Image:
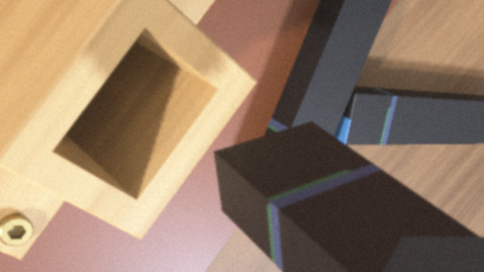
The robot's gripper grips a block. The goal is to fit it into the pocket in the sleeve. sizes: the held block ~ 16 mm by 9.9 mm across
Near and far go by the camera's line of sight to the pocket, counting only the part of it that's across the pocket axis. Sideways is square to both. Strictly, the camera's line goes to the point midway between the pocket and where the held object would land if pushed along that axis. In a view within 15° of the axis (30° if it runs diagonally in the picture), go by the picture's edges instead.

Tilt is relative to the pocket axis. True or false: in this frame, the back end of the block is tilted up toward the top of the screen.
False
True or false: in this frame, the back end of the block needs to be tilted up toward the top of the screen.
True
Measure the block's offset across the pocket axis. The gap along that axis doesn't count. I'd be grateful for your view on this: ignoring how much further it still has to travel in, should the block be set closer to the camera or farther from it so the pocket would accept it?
closer
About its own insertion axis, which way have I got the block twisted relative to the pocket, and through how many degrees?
Clockwise, through 40 degrees.
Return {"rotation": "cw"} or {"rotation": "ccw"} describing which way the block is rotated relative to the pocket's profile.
{"rotation": "cw"}
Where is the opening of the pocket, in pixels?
(140, 118)
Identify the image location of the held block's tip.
(266, 164)
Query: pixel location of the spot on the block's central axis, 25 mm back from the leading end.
(367, 248)
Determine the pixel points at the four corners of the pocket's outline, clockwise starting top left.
(145, 27), (218, 89), (136, 200), (51, 151)
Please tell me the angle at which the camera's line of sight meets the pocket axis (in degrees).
30°
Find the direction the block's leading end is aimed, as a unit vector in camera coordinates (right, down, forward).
[-0.60, -0.48, 0.64]
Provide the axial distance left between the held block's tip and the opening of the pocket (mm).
12.0 mm
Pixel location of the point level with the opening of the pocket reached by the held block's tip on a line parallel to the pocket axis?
(225, 138)
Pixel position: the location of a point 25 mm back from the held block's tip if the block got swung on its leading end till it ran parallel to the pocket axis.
(376, 236)
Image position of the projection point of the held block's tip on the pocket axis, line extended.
(179, 146)
